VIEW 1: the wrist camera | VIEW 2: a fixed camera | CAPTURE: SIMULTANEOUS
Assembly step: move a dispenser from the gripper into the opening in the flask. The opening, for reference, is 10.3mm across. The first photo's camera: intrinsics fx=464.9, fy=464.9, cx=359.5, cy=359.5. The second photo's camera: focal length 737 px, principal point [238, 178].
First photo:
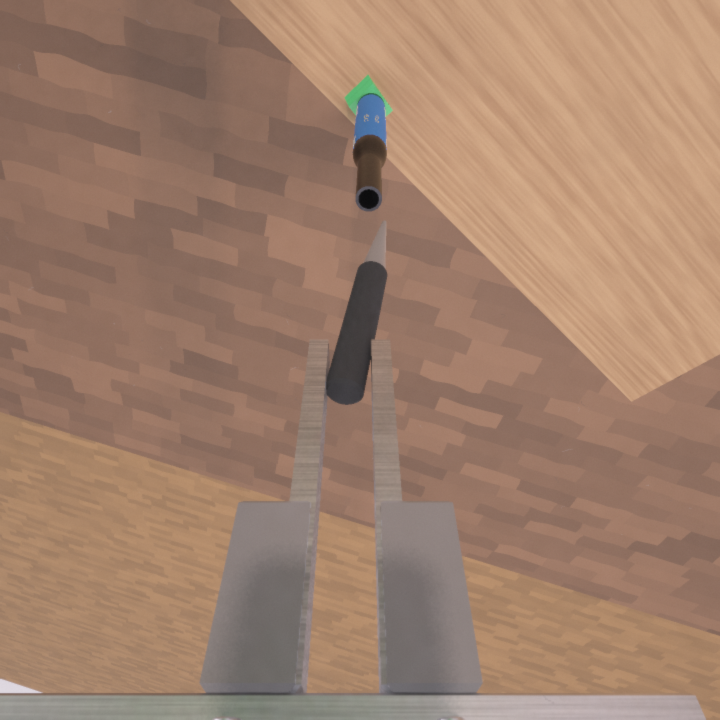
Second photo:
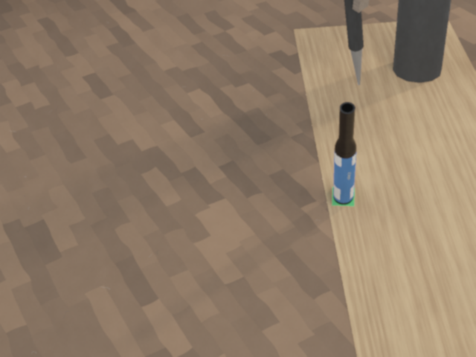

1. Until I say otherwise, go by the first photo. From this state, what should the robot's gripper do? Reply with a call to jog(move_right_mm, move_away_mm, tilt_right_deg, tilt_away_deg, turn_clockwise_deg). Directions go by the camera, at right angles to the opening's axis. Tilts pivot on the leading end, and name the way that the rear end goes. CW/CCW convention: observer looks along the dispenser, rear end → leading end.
jog(-7.3, 4.3, 8, 0, 0)
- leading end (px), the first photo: [384, 222]
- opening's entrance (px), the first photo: [368, 199]
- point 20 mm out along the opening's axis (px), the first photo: [368, 219]
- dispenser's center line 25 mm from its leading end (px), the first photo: [376, 253]
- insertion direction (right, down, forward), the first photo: [0.02, -0.71, 0.70]
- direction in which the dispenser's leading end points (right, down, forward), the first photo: [0.16, -0.71, 0.69]
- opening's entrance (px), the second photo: [347, 107]
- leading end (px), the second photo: [359, 84]
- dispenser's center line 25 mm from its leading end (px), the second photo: [357, 60]
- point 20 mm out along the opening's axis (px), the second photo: [348, 91]
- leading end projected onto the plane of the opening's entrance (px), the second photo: [357, 109]
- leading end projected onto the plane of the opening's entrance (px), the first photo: [383, 190]

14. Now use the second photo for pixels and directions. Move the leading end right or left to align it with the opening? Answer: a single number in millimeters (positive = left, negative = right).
8

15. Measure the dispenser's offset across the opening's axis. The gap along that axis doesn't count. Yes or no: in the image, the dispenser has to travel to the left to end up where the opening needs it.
Yes
